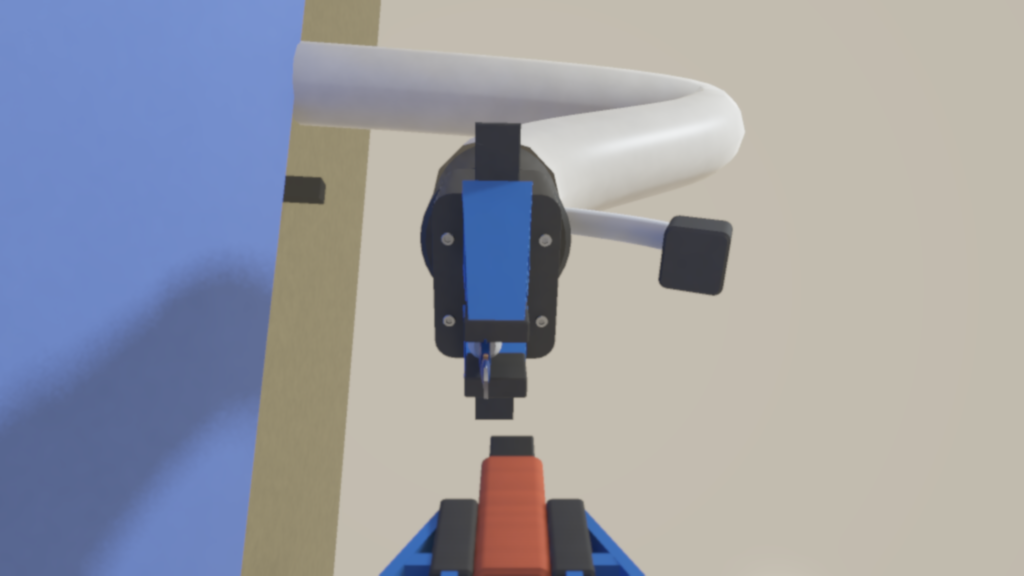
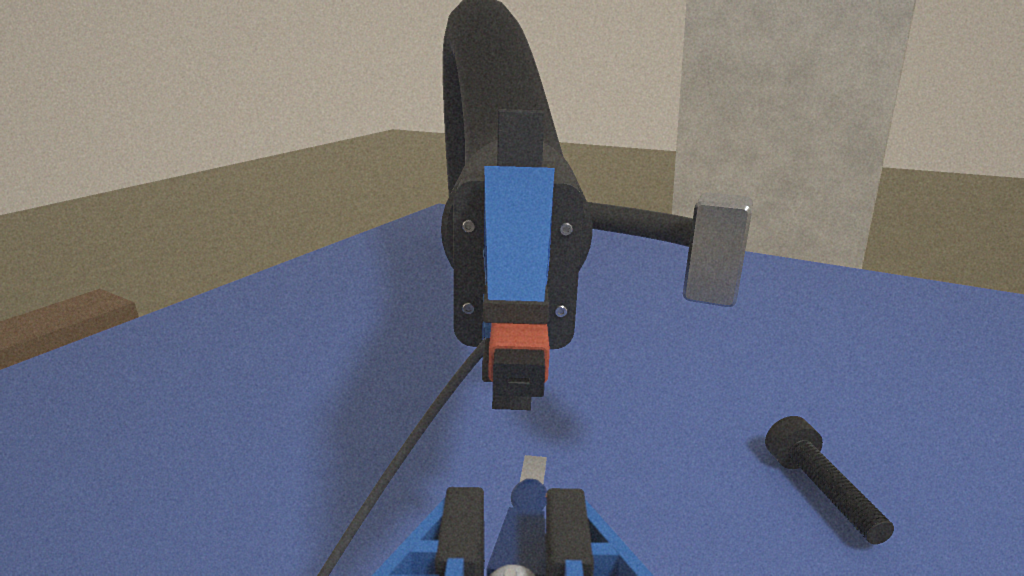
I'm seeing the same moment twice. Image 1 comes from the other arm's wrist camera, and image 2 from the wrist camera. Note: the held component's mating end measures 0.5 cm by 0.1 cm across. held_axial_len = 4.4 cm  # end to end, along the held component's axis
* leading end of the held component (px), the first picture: [485, 389]
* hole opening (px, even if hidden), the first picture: [512, 461]
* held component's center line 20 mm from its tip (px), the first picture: [485, 361]
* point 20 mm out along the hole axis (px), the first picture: [512, 411]
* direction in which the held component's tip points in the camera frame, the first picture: [0.05, 0.24, -0.97]
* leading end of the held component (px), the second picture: [535, 457]
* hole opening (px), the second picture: [518, 380]
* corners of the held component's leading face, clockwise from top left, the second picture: [524, 455], [546, 457], [546, 460], [524, 458]
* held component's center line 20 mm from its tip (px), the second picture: [525, 523]
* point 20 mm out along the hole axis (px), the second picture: [518, 423]
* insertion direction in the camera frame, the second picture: [0.01, -0.35, 0.94]
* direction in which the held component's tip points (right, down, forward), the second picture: [0.14, -0.39, 0.91]
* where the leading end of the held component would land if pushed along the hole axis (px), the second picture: [533, 403]
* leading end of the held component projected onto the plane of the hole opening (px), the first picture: [481, 445]
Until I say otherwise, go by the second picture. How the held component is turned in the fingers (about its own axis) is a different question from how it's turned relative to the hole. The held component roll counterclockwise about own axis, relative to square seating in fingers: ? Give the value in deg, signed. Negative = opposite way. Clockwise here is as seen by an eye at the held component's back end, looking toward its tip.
0
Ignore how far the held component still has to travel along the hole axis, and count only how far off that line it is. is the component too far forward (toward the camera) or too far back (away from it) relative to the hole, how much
too far back, 6.8 mm
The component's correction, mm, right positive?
-3.7 mm
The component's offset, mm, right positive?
3.7 mm
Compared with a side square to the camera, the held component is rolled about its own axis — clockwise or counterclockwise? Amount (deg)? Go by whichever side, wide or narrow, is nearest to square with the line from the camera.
6° counterclockwise
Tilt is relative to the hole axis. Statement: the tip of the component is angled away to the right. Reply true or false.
true
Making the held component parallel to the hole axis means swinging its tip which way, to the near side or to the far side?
far side
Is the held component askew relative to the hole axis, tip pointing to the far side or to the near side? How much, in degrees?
3° to the near side
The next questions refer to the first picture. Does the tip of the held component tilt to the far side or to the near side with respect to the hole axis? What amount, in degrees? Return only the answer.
7° to the near side
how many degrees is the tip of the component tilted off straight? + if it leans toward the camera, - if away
+7°
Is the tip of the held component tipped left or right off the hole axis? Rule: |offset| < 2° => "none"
right
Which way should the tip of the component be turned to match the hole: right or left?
Left
